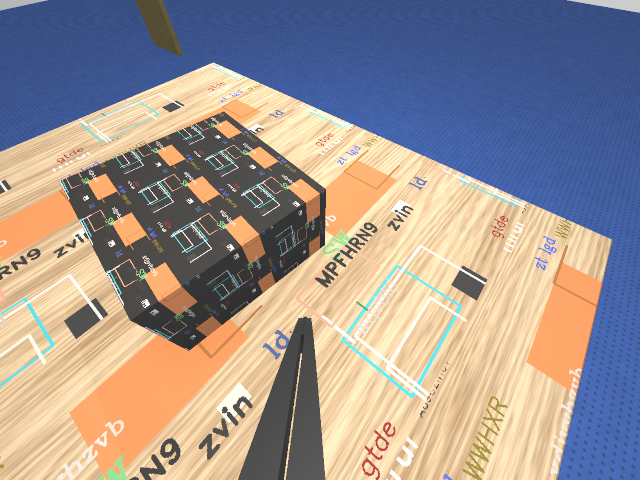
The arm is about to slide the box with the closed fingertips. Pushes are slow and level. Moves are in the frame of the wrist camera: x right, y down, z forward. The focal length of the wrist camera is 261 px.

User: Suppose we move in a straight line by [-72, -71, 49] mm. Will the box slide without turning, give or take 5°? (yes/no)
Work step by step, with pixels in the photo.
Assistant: The push goes from [305, 325] to [217, 215].
In the photo, it goes mostly up.
The center of mass is at [208, 217]. Projected to the push's height, it's at [193, 191].
The push's line passes through the center of mass.
Pushing up, through the center of mass, slides it with almost no turn.
Answer: yes
